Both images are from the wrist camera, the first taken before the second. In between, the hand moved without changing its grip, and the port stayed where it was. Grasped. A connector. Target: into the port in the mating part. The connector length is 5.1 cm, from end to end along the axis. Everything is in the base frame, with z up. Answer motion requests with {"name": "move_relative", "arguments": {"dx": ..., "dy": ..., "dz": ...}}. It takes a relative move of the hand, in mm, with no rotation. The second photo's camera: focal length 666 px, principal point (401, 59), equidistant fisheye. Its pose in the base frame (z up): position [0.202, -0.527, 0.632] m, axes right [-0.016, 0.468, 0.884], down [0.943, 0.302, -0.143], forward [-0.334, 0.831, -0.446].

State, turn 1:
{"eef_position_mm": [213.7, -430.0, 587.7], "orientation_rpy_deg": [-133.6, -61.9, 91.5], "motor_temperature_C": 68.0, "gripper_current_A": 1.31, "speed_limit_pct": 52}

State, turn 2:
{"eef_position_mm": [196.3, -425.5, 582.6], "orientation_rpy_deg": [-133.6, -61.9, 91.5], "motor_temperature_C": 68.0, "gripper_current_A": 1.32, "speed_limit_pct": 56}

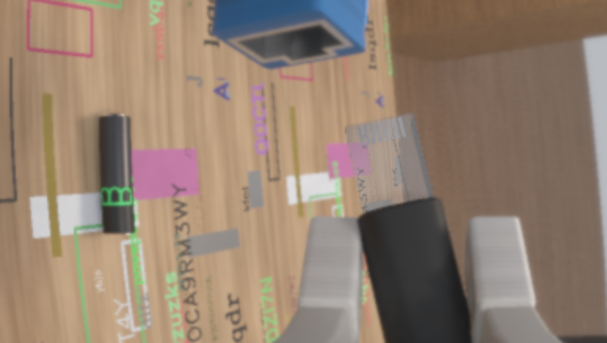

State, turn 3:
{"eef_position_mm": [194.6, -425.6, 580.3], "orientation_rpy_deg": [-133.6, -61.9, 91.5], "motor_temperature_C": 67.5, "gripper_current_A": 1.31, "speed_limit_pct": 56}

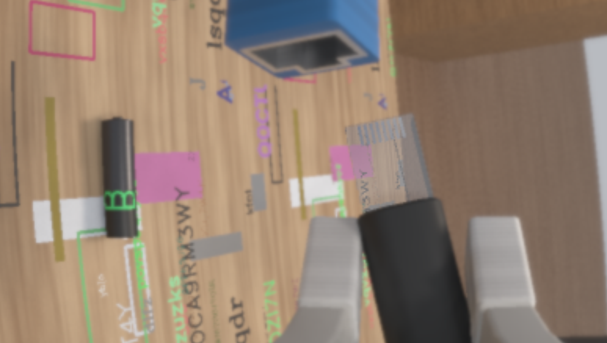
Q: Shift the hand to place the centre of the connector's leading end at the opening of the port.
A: {"name": "move_relative", "arguments": {"dx": -1.7, "dy": -31.3, "dz": 6.9}}

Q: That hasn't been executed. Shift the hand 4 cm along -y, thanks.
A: {"name": "move_relative", "arguments": {"dx": 0.0, "dy": -40.0, "dz": 0.0}}

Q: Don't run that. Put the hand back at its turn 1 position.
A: {"name": "move_relative", "arguments": {"dx": 19.1, "dy": -4.4, "dz": 7.4}}

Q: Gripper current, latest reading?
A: 1.31 A
